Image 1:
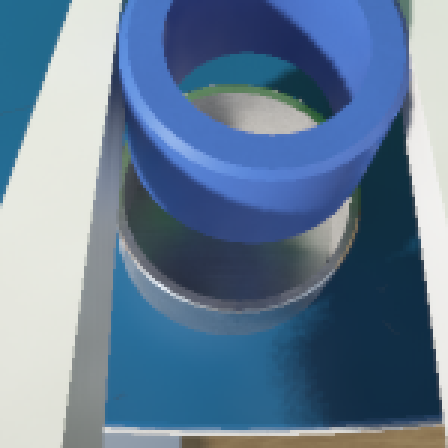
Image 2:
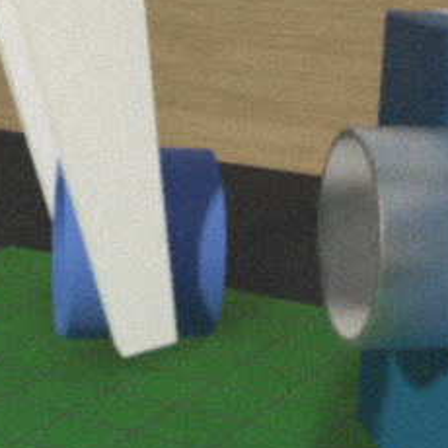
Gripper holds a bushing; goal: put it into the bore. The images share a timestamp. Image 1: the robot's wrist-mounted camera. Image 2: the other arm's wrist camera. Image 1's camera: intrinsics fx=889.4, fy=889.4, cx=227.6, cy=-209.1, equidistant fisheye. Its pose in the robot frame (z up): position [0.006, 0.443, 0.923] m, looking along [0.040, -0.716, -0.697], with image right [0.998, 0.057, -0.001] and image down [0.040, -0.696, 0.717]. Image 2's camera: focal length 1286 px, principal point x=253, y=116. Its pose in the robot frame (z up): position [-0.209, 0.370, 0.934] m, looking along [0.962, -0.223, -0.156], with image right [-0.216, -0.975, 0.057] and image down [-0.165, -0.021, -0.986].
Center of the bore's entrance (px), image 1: x=238, y=192
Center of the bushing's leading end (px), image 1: x=250, y=127
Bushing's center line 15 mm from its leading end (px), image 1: x=259, y=82
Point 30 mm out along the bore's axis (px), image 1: x=252, y=124
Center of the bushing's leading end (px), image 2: x=206, y=242
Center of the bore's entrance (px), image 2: x=346, y=236
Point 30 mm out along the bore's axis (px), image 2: x=188, y=236
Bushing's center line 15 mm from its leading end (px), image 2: x=124, y=242
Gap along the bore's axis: 26.6 mm
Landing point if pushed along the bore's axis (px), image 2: x=346, y=241
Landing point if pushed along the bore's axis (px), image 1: x=237, y=187
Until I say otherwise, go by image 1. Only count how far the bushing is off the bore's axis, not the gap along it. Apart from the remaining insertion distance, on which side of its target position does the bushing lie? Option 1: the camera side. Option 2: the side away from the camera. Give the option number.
2
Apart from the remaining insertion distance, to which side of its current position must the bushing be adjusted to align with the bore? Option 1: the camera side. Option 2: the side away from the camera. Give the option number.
1
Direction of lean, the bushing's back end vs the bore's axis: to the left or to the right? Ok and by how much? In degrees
0°
